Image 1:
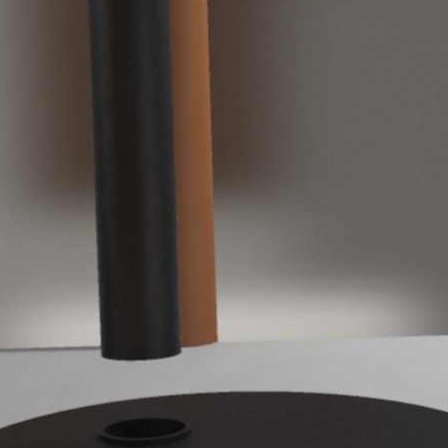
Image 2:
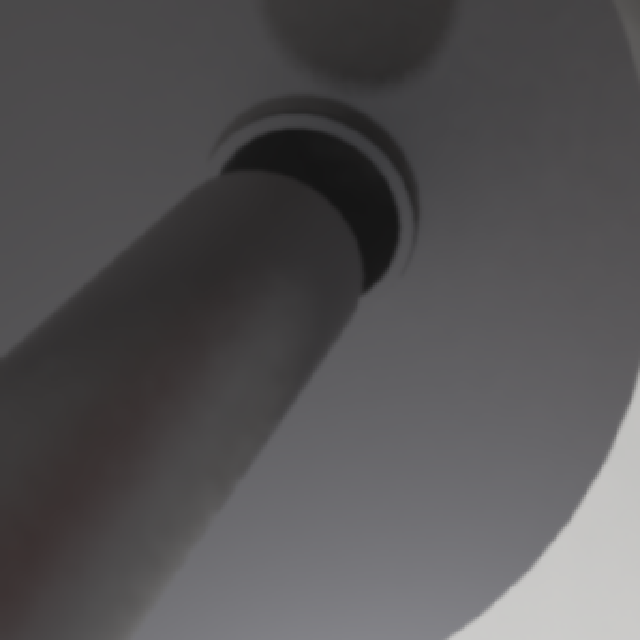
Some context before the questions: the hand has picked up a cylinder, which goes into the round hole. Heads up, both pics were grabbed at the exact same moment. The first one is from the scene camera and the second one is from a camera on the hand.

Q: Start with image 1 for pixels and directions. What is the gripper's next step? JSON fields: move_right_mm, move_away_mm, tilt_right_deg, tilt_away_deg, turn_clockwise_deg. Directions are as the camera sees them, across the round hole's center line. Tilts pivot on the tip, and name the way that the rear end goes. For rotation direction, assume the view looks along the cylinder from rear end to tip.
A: {"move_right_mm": 0.1, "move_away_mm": 0.1, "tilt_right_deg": 0, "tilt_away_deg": 0, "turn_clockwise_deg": 0}
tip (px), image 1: (141, 353)
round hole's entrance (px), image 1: (144, 427)
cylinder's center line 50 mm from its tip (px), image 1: (132, 116)
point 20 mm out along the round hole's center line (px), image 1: (141, 334)
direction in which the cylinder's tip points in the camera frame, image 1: [0.03, 1.00, 0.06]
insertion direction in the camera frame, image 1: [0.03, 1.00, 0.05]
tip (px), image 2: (262, 267)
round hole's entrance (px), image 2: (306, 219)
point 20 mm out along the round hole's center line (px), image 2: (250, 283)
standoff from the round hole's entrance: 15.9 mm
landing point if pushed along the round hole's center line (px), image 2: (306, 217)
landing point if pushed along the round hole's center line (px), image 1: (144, 427)
